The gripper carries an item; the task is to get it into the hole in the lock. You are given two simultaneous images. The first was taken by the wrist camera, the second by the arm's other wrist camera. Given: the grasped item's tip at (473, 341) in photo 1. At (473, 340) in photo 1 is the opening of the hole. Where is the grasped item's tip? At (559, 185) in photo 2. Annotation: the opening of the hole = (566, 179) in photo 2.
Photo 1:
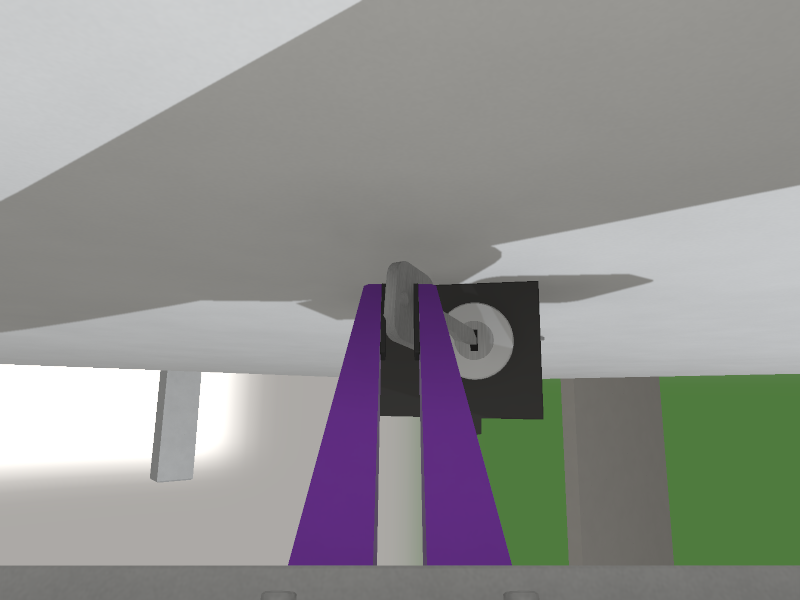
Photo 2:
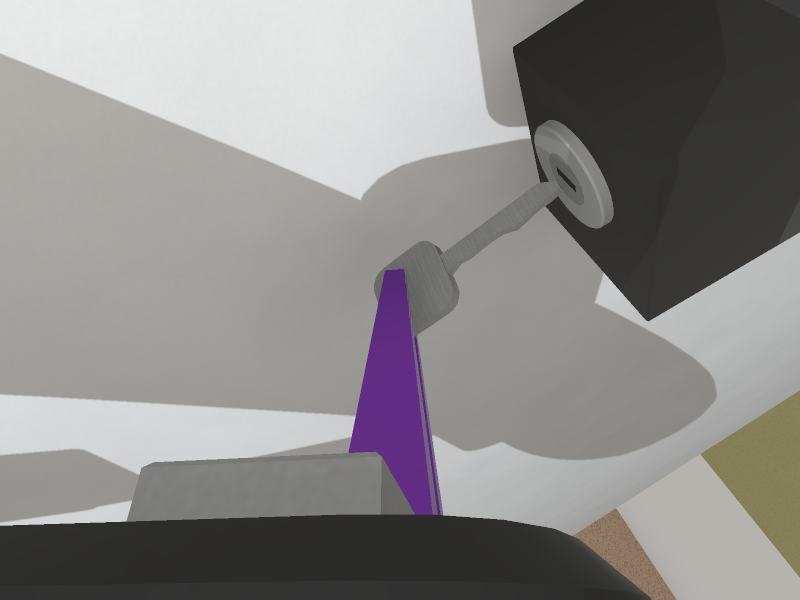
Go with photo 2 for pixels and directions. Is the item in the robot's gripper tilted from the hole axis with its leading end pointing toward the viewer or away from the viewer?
toward

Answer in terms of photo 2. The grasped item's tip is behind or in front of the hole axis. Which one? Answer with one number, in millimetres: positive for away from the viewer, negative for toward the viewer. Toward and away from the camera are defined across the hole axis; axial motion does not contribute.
0

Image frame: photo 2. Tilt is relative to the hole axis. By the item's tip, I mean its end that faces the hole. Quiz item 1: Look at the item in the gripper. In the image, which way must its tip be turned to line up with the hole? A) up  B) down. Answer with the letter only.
B

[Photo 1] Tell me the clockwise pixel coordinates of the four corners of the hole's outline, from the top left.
(470, 329), (477, 329), (477, 351), (470, 351)

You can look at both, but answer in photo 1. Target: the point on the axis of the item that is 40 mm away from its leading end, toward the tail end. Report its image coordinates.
(408, 305)

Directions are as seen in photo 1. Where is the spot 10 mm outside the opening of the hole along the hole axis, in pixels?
(470, 336)

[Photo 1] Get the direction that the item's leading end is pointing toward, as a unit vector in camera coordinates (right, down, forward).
[0.51, 0.29, 0.81]

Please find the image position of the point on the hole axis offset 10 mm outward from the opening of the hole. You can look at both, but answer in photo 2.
(523, 206)

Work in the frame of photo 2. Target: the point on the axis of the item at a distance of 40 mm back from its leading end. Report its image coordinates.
(410, 292)

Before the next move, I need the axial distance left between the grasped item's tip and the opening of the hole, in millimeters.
2 mm

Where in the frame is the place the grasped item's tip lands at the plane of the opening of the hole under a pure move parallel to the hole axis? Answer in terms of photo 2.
(567, 180)

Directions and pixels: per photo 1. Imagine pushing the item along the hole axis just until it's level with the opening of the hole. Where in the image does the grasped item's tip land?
(474, 342)
